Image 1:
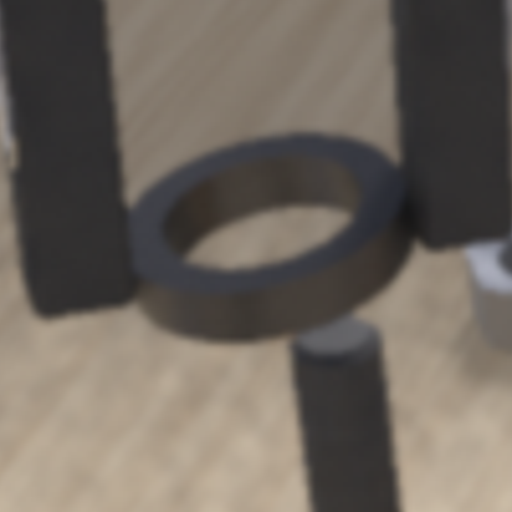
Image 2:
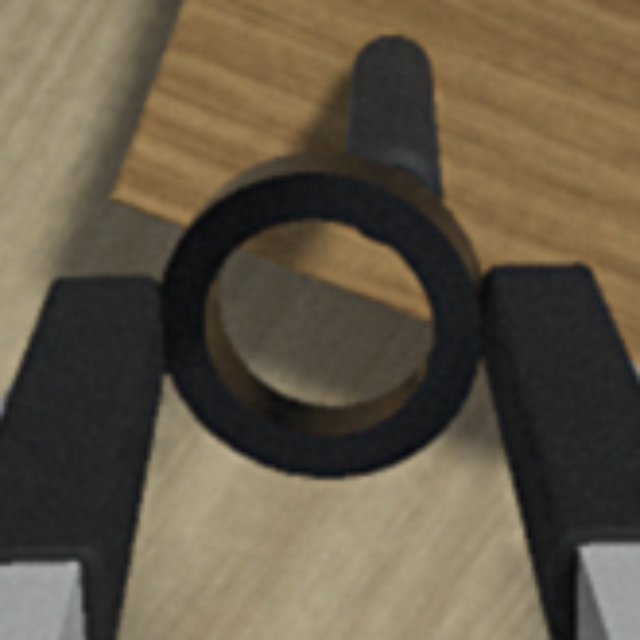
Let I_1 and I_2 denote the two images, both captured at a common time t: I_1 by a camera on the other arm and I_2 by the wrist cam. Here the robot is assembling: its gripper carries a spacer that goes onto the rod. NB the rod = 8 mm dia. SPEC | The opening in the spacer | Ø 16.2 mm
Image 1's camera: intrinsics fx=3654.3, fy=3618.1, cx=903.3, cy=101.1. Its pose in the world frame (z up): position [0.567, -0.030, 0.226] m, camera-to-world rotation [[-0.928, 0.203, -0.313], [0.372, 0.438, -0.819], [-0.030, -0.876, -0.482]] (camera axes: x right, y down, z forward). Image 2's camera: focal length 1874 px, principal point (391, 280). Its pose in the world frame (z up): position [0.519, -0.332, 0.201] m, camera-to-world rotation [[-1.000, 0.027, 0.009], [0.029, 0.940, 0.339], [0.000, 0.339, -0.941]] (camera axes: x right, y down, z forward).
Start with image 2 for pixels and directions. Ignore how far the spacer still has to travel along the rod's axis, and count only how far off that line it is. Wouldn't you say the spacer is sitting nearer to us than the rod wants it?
No
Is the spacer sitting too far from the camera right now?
Yes
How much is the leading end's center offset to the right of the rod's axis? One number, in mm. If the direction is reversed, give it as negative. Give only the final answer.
-4
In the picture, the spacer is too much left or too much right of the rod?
Too much left
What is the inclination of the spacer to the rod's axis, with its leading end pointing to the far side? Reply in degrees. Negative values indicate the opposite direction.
-1.2
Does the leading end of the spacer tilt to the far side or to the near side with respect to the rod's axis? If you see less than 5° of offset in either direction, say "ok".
ok
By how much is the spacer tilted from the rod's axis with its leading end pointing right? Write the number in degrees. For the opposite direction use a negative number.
6.2
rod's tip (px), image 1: (334, 333)
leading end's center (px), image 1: (275, 263)
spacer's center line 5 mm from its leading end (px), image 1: (262, 212)
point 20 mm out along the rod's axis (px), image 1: (308, 127)
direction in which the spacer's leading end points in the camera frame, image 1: [0.13, 0.84, 0.52]
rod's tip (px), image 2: (392, 201)
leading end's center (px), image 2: (328, 303)
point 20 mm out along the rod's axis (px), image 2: (392, 290)
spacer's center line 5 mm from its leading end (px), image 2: (318, 329)
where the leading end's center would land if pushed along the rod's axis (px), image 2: (332, 255)
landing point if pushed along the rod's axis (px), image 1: (290, 371)
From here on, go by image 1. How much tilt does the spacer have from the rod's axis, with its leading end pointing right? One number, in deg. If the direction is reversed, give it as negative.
6.1
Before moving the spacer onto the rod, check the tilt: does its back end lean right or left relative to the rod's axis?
left
